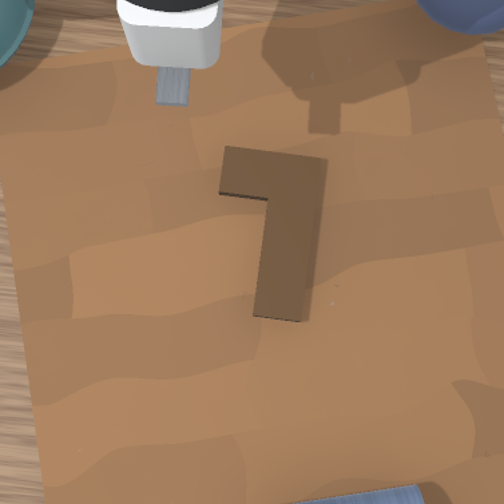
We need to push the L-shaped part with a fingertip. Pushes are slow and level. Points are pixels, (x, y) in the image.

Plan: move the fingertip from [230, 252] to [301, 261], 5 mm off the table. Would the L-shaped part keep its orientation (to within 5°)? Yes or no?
No
